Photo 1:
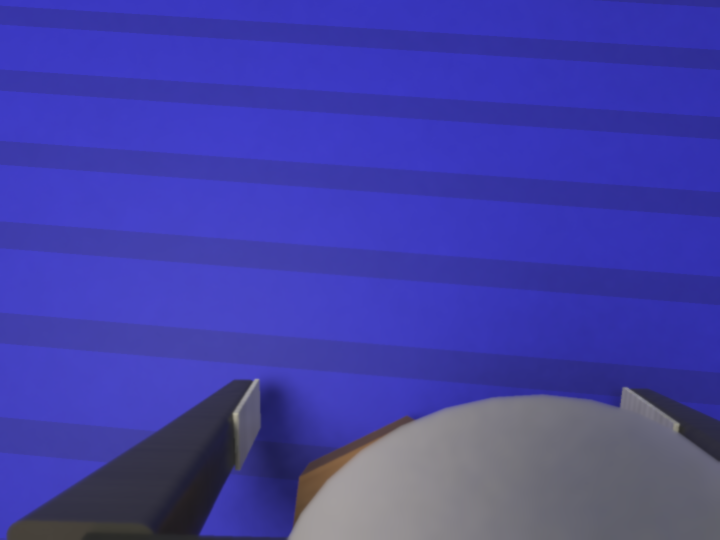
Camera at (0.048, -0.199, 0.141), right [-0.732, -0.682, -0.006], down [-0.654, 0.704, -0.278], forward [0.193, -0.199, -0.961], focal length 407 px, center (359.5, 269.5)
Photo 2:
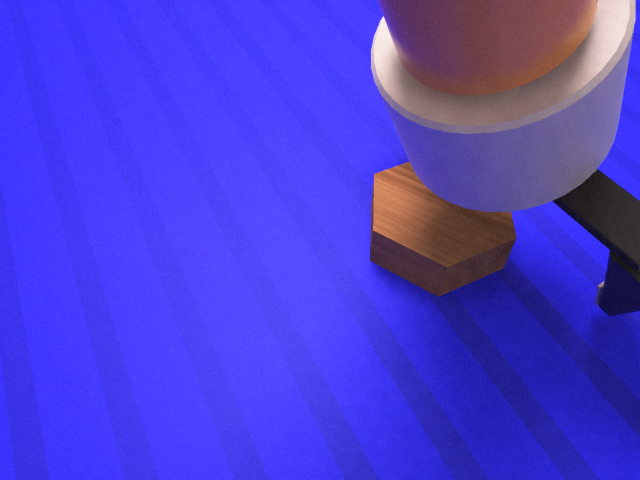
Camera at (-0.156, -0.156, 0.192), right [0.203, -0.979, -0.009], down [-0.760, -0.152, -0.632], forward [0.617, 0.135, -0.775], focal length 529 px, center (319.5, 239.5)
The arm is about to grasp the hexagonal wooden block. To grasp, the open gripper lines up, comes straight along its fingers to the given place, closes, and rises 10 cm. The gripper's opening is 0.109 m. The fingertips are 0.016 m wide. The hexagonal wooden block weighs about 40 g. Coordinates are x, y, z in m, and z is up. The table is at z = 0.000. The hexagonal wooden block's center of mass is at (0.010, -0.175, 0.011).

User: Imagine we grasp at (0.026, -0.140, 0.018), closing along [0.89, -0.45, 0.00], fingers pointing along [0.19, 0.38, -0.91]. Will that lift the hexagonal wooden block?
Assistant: No
